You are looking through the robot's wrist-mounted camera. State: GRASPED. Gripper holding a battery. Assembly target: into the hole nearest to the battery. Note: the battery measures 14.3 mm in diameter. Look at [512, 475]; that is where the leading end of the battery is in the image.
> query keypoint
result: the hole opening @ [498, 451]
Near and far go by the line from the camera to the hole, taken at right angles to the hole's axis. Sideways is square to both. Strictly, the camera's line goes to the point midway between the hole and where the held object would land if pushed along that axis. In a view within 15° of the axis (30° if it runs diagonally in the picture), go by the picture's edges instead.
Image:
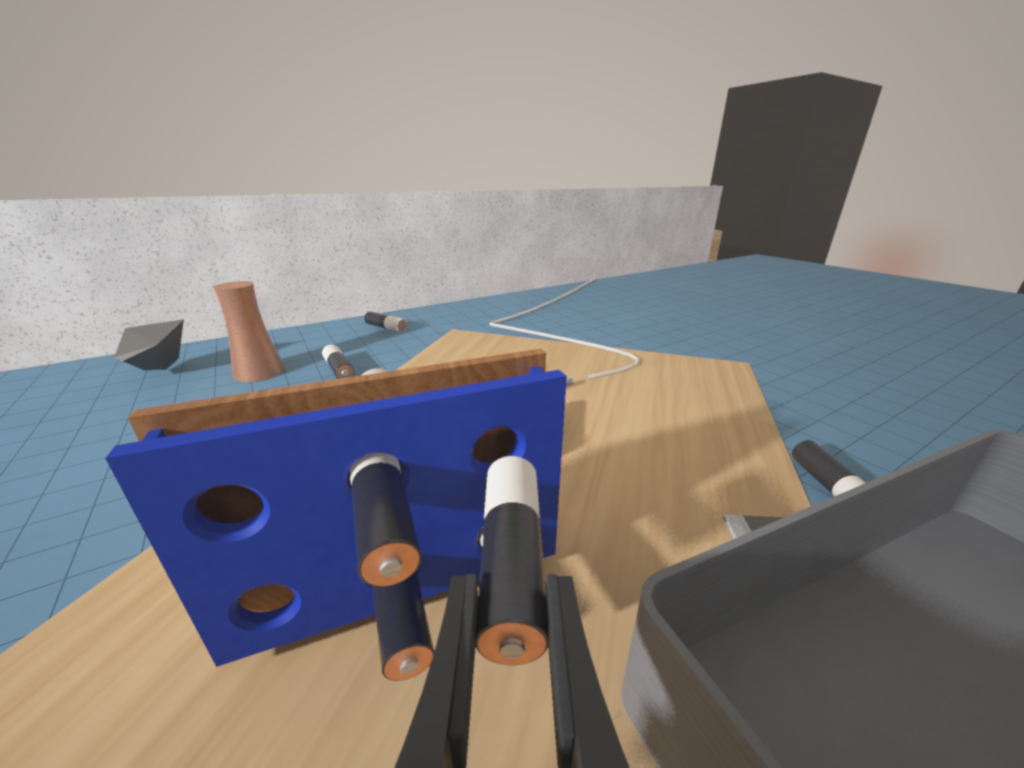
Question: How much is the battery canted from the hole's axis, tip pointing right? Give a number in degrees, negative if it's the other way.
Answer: 20
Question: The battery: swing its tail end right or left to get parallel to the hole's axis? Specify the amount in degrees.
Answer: 20° right
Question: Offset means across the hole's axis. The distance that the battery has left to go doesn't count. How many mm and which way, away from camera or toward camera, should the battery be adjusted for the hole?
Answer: 1 mm away from the camera.
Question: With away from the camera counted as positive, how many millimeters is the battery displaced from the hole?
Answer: -1 mm
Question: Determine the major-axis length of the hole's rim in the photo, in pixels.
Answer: 50
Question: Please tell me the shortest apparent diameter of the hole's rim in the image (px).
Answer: 38
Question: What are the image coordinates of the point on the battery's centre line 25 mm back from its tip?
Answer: [512, 541]
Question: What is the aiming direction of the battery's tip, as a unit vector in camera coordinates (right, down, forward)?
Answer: [0.00, -0.45, 0.89]
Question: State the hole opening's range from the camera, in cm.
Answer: 13.8 cm
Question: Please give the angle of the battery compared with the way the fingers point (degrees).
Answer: 0
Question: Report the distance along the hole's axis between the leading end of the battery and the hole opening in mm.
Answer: 14 mm
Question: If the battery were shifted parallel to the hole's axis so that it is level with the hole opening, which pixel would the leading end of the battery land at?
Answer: [496, 450]
